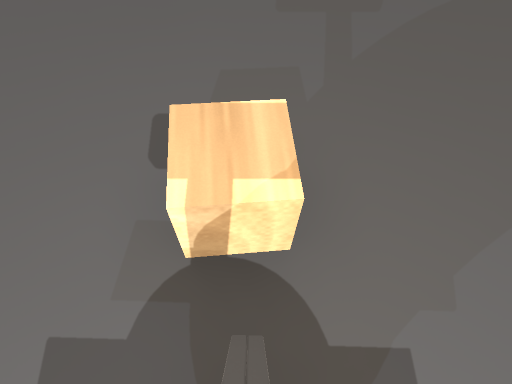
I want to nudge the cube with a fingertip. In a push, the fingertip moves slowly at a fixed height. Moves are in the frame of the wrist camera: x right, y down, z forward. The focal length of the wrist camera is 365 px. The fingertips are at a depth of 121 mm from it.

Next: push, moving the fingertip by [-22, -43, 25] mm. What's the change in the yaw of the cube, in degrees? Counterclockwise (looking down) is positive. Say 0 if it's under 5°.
-24

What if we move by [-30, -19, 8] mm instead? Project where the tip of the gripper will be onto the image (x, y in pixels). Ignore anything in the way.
[163, 287]

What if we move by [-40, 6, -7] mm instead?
[117, 382]

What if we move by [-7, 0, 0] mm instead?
[225, 352]

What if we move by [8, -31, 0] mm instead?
[271, 258]
